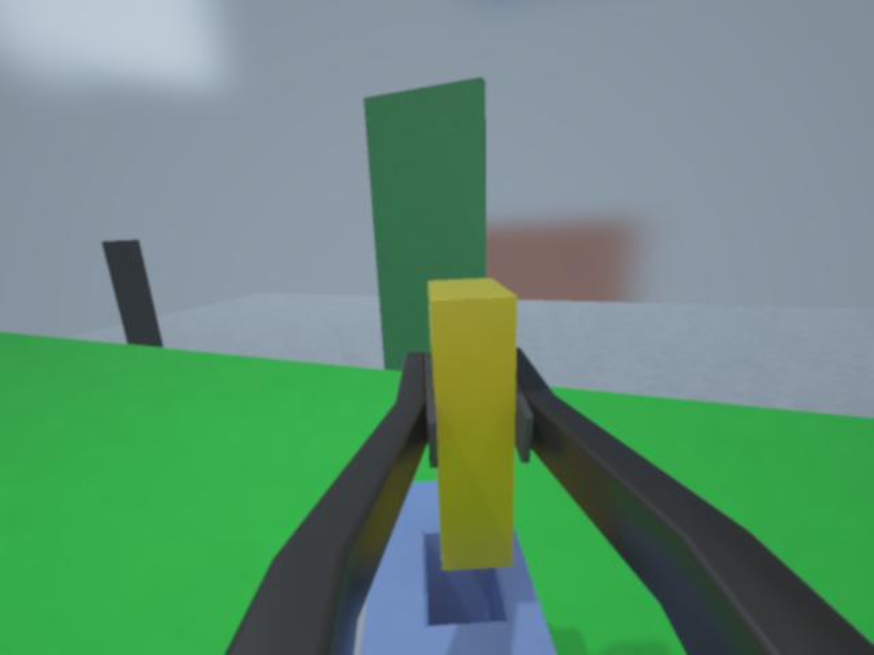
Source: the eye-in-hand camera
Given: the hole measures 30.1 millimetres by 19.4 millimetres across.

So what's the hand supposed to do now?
Shift the held part 2.9 mm to the left and 5.5 mm nearer to the camera. Then push it straight in.
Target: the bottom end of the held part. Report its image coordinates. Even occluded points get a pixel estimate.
(470, 528)
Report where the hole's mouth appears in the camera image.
(460, 569)
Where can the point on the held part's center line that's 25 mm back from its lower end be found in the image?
(468, 451)
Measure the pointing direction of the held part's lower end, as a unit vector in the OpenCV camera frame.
[0.04, 0.96, 0.26]
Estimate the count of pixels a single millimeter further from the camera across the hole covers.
3.0
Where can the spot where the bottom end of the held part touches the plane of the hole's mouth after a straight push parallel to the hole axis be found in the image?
(470, 553)
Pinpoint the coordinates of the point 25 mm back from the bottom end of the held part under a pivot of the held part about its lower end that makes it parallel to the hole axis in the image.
(468, 451)
